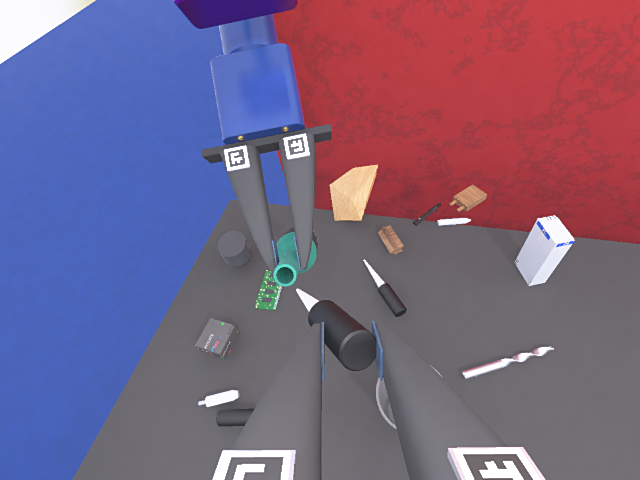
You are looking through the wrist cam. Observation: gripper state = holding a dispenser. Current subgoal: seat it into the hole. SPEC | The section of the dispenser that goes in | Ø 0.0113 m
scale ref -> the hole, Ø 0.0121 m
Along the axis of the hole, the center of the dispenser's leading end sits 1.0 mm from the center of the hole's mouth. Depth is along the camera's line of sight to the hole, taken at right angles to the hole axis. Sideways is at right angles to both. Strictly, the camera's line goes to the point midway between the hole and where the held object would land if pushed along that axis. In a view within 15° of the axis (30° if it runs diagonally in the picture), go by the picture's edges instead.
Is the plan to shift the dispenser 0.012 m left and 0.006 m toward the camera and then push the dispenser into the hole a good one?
No. Swing the dispenser's tail end 18 degrees left and 7 degrees away from the camera, pivoting on its tip. Then make that move, and slide it straight in.
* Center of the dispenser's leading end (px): (297, 290)
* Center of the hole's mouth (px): (284, 275)
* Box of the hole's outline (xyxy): [276, 266, 293, 284]
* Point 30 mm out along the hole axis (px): (279, 287)
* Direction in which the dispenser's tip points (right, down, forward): [-0.32, -0.13, 0.94]
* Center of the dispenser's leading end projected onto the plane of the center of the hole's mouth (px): (297, 289)
